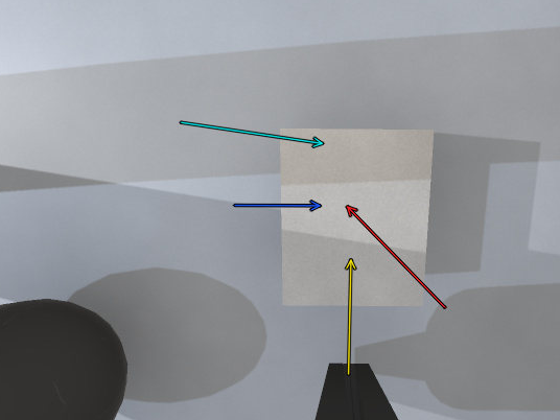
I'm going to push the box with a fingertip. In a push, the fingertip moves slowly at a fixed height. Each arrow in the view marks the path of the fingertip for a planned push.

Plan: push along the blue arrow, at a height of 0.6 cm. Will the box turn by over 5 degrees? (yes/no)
no
